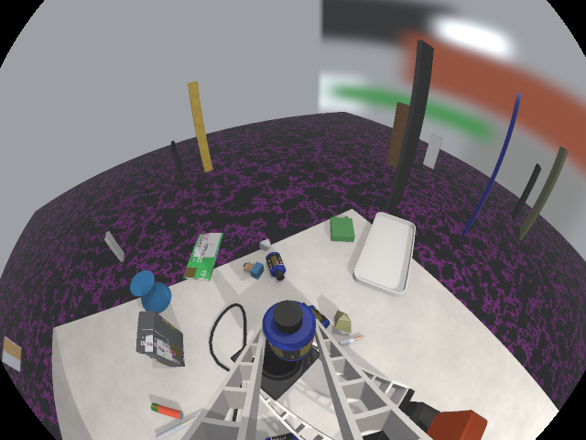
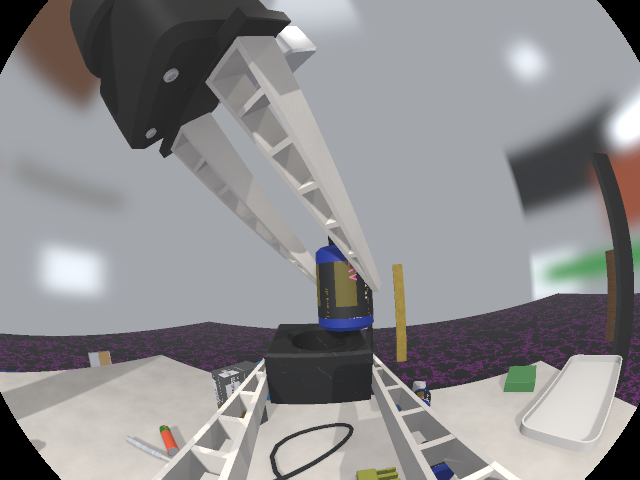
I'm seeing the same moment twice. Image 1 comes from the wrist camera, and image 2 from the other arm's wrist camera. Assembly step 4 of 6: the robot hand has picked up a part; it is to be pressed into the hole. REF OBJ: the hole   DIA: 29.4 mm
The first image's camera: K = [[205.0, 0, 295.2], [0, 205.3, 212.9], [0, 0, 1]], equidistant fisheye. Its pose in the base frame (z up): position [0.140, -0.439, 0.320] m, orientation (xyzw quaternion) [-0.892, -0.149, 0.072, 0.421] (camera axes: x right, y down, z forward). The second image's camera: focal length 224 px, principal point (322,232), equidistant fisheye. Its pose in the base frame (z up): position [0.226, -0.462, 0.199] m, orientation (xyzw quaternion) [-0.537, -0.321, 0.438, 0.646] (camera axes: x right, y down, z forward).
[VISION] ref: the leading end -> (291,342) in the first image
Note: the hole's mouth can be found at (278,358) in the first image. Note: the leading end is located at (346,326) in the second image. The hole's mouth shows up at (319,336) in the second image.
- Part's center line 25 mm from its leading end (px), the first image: (290,331)
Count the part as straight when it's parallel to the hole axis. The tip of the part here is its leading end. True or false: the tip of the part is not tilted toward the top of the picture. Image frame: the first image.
True
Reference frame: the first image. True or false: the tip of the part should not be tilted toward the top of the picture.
False
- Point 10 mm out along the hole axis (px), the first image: (278,356)
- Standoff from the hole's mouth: 4.4 mm
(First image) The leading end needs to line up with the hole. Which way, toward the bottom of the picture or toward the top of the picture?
Down
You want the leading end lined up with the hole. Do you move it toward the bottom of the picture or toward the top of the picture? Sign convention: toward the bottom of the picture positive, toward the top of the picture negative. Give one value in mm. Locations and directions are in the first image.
11.3
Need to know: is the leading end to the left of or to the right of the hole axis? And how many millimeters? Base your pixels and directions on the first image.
Right, 8.5 mm
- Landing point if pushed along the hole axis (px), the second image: (346,334)
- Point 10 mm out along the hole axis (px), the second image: (318,318)
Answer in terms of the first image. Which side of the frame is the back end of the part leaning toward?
Left
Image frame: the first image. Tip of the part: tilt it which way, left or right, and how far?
7.9° to the left
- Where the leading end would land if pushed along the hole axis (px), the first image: (290,343)
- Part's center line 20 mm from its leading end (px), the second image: (344,288)
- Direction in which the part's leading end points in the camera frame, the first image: [0.01, 0.79, 0.62]
